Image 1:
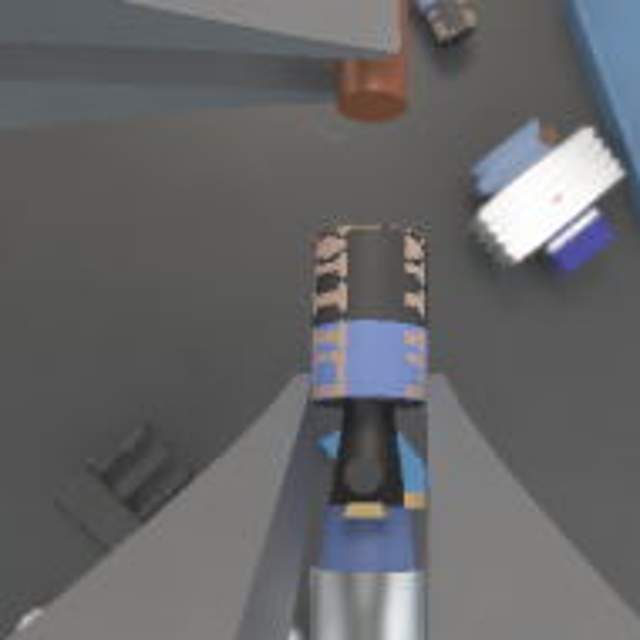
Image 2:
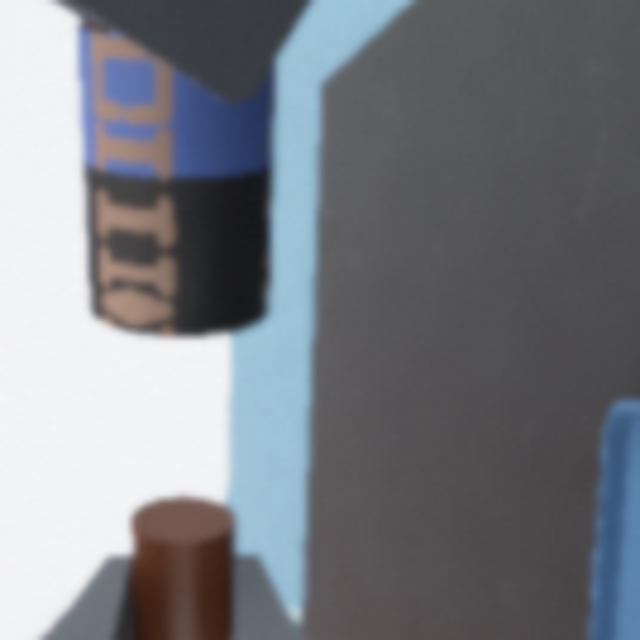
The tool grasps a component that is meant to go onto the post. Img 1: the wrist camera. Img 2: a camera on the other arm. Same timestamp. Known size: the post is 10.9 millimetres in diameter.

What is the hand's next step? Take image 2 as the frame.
It's lined up and straight, so push it straight on.
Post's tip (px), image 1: [371, 106]
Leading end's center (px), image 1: [370, 242]
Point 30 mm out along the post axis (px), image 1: [370, 298]
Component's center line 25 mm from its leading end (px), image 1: [368, 408]
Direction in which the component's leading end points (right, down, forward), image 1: [0.00, -0.99, 0.12]
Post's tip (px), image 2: [183, 517]
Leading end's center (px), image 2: [179, 311]
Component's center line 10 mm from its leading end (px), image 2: [178, 201]
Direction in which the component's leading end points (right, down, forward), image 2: [-0.02, 0.86, 0.51]
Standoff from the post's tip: 0.0214 m
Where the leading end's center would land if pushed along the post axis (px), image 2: [182, 517]
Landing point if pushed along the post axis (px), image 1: [371, 106]
